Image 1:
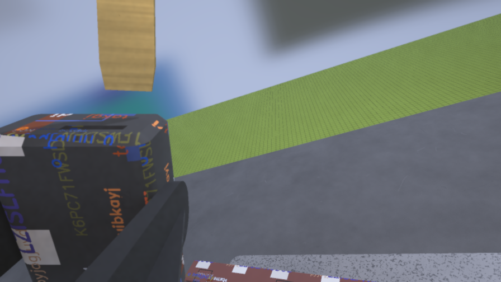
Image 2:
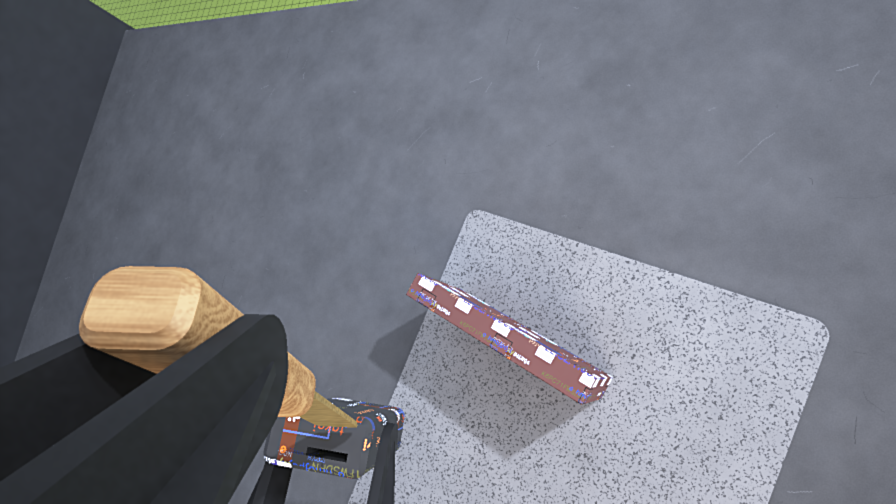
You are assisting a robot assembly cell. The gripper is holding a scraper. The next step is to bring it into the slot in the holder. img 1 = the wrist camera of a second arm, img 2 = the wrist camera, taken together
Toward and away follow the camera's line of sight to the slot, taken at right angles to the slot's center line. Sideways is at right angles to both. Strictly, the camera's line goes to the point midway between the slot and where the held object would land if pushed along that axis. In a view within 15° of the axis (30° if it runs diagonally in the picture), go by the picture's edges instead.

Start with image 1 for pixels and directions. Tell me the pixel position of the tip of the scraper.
[129, 90]

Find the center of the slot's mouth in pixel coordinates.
[93, 127]

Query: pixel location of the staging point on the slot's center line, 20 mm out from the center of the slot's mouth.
[77, 53]

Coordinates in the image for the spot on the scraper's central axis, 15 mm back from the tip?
[127, 41]

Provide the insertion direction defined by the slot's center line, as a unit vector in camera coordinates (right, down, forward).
[0.00, 0.93, 0.37]

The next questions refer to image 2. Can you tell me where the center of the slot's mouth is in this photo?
[326, 454]

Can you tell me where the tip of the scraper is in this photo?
[340, 425]

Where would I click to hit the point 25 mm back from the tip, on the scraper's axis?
[325, 416]

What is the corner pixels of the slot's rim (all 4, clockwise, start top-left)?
[307, 446], [347, 453], [346, 462], [305, 455]

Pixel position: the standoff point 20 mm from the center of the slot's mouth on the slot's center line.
[309, 462]

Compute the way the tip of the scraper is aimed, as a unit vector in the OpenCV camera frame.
[0.02, 0.45, 0.89]

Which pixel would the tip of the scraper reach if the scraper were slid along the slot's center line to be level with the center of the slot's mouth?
[346, 424]

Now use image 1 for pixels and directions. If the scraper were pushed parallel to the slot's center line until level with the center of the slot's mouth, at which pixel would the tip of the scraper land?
[132, 114]

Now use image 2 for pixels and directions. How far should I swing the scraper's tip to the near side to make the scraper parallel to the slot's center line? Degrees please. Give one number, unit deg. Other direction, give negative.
8

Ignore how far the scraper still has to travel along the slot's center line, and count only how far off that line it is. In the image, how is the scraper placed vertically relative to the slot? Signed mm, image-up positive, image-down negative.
+8.8 mm

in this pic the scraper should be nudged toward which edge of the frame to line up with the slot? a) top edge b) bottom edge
b

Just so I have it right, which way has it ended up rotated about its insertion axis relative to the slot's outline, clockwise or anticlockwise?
Anticlockwise

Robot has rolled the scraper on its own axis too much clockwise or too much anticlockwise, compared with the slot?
anticlockwise

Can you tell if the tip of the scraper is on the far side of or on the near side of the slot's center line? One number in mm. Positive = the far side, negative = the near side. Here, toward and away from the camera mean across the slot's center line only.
-11.4

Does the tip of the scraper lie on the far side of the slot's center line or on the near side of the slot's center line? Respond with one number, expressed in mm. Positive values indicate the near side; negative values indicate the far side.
11.4

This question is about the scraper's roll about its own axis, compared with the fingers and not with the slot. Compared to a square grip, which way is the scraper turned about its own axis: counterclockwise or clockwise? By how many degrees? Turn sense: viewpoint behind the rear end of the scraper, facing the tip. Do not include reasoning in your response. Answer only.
0 deg

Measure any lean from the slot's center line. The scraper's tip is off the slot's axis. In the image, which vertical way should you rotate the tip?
Up

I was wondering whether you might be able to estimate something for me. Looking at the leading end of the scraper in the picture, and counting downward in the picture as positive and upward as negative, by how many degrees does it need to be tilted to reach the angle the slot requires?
-10°
